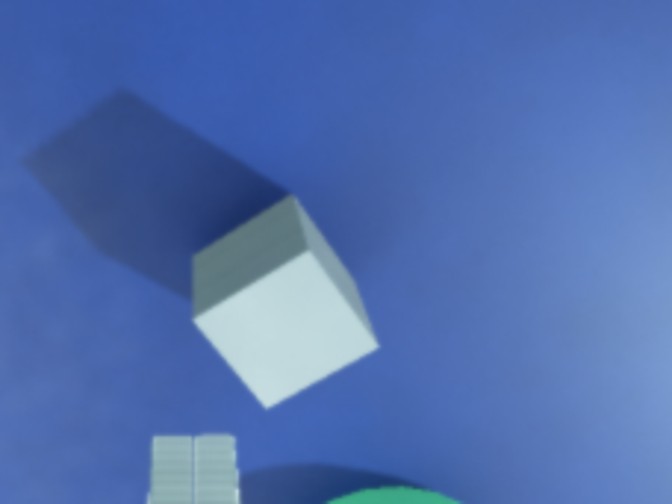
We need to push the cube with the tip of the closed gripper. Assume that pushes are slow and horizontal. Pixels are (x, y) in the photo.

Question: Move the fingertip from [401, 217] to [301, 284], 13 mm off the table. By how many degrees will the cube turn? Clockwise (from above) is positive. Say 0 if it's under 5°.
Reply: 0
